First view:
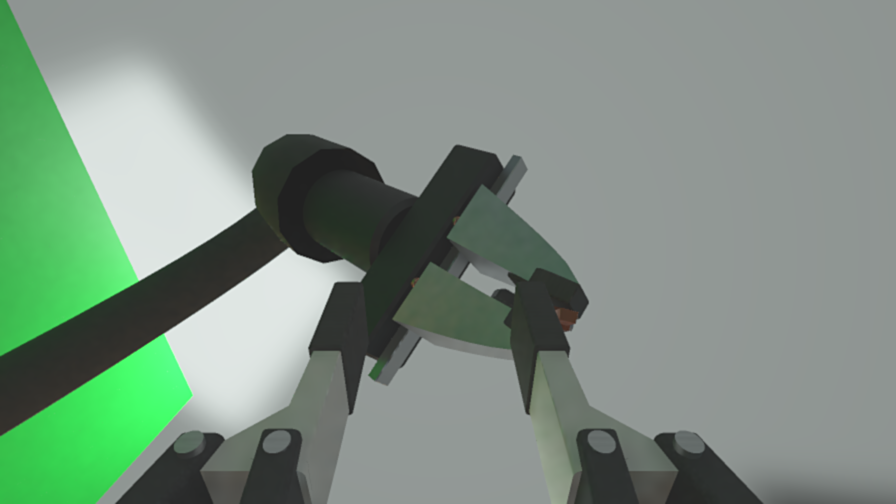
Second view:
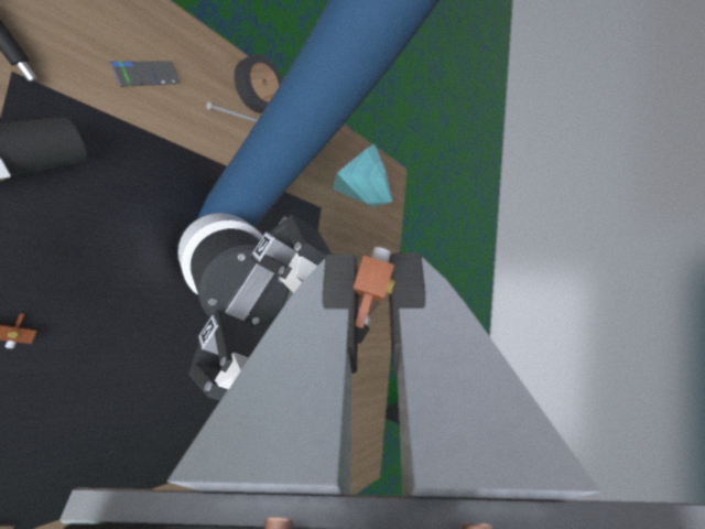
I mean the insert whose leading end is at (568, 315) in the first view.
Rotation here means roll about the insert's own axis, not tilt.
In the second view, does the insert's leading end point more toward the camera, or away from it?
away

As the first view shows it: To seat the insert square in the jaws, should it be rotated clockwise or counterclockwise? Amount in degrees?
18° clockwise

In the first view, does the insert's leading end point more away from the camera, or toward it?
toward

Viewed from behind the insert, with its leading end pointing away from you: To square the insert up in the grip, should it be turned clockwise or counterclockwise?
counterclockwise

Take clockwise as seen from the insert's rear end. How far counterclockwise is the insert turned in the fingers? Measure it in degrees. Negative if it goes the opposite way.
-18
